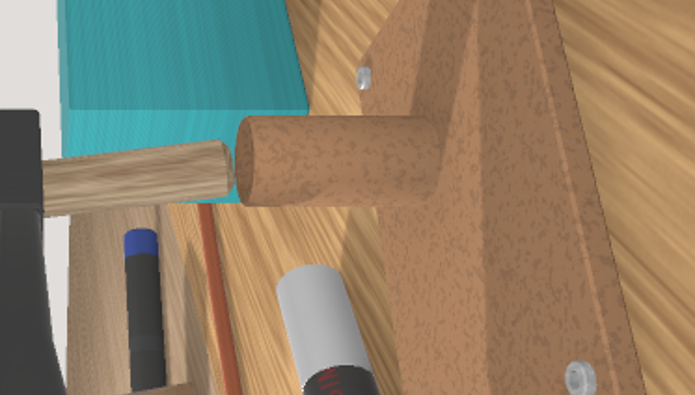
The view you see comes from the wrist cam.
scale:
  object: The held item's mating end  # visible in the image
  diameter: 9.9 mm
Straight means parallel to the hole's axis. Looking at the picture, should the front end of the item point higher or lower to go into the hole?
lower
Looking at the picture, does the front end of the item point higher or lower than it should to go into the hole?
higher
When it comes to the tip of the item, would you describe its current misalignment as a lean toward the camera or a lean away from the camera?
Toward
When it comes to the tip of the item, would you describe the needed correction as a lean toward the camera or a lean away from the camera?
Away
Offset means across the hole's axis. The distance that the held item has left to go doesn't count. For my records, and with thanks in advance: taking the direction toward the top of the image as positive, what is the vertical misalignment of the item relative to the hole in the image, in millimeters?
-0.9 mm
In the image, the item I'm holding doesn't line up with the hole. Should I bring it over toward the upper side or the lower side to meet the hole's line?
upper
